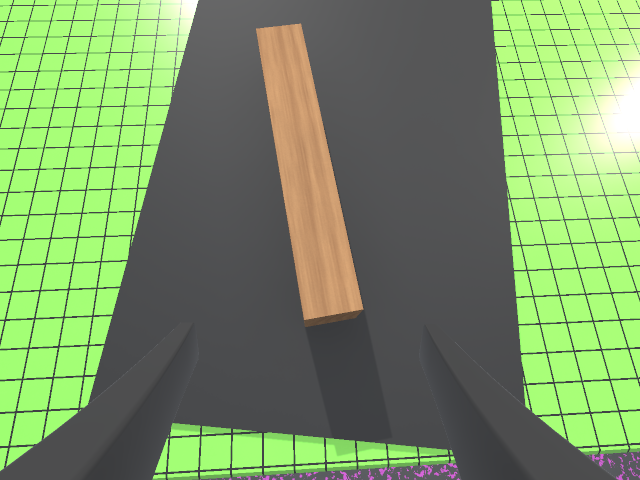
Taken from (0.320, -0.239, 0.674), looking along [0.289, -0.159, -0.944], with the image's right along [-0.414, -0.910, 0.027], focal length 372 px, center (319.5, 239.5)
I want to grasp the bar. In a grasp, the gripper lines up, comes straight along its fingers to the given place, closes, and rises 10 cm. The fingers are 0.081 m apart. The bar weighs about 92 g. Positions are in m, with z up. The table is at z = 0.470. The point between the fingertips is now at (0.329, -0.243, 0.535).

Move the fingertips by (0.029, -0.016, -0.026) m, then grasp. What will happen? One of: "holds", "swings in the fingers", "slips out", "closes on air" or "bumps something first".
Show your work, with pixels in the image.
Open fingertips: (226, 268) and (402, 270)
Their height above the table: 0.039 m
Way in: clear.
Between the pads: nothing. They close 0.003 m short of it.
Answer: closes on air

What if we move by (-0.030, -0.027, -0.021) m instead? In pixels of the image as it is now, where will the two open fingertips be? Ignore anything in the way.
(300, 386) and (499, 387)

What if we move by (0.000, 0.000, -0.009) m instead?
(204, 341) and (414, 342)

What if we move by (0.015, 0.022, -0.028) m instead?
(156, 332) and (343, 334)

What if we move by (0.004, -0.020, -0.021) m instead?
(254, 314) and (443, 316)
